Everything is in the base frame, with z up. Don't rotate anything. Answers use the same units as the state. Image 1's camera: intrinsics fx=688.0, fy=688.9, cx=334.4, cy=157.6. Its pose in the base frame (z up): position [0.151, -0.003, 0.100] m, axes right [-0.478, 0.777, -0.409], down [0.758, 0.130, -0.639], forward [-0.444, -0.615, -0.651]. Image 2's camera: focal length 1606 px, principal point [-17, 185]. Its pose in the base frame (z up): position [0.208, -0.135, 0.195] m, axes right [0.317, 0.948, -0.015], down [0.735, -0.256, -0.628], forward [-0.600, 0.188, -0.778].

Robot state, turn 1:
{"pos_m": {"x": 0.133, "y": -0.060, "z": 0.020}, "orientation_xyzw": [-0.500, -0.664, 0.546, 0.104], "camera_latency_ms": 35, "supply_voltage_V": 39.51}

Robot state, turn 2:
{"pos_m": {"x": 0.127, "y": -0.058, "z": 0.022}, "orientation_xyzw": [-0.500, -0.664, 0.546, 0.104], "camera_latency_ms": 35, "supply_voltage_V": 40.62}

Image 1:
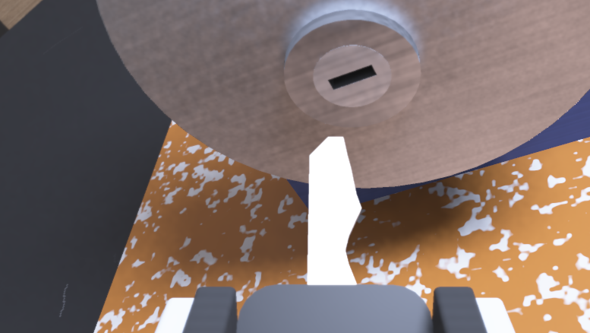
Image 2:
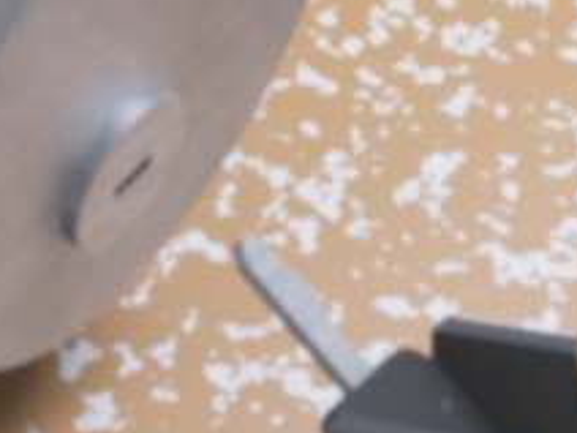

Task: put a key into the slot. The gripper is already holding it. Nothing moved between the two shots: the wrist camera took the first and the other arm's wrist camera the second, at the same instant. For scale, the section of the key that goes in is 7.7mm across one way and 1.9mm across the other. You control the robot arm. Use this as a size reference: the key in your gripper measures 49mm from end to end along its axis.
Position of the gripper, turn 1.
{"x": 0.133, "y": -0.060, "z": 0.020}

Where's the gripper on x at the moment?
0.127 m
